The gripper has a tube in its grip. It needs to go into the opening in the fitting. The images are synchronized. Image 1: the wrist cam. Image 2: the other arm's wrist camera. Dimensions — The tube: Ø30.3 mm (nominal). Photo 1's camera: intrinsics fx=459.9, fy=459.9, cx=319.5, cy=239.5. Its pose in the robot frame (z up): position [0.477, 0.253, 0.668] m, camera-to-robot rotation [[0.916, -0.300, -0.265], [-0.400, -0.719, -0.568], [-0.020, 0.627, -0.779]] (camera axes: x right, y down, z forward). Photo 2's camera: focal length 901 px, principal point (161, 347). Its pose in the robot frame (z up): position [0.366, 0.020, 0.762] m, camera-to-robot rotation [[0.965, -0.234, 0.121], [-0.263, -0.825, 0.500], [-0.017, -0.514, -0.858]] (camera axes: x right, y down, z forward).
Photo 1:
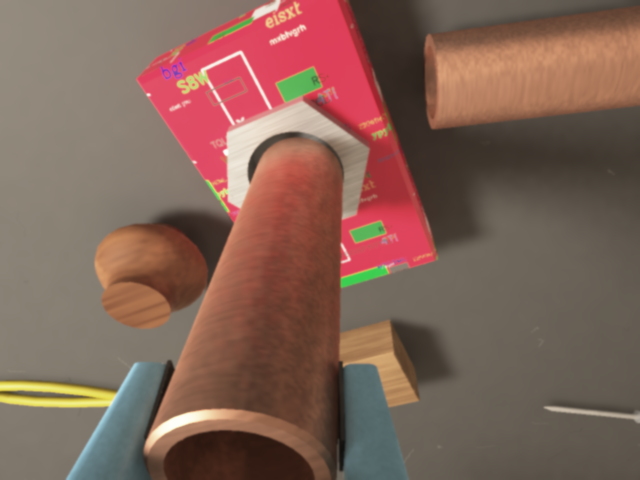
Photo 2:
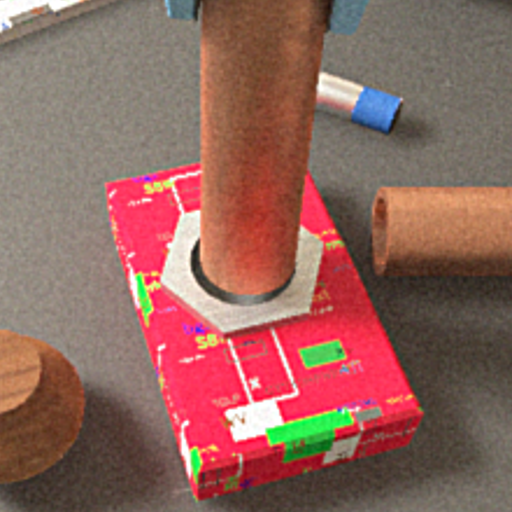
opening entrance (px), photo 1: (295, 176)
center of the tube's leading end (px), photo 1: (299, 179)
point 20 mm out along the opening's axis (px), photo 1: (291, 208)
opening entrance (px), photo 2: (242, 261)
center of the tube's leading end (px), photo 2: (247, 258)
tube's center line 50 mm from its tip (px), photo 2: (256, 134)
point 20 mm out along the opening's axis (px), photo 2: (246, 221)
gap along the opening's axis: 0.0018 m
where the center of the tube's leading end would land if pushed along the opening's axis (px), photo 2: (247, 262)
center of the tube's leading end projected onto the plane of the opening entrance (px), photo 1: (299, 176)

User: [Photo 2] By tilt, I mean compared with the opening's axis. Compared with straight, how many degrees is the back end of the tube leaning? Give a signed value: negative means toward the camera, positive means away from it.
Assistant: +6°

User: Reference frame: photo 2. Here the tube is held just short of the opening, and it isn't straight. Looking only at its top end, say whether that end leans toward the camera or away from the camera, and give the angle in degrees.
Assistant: Away from the camera, 6°

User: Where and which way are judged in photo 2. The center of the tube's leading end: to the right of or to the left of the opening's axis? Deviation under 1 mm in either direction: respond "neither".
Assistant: right

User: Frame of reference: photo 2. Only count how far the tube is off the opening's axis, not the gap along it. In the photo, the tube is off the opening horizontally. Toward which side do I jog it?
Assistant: The left side

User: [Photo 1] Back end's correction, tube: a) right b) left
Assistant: a

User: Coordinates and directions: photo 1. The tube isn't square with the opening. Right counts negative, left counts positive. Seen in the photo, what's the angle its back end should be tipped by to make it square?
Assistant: -2°

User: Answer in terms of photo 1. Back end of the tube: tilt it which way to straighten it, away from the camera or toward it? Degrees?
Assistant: Away from the camera, 6°

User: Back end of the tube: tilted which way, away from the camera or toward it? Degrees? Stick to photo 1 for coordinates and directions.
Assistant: Toward the camera, 6°

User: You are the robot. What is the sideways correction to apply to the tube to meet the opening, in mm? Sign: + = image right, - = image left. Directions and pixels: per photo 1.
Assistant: -1.5 mm

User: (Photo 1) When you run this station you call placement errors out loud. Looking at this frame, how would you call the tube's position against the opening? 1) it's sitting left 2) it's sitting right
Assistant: 2
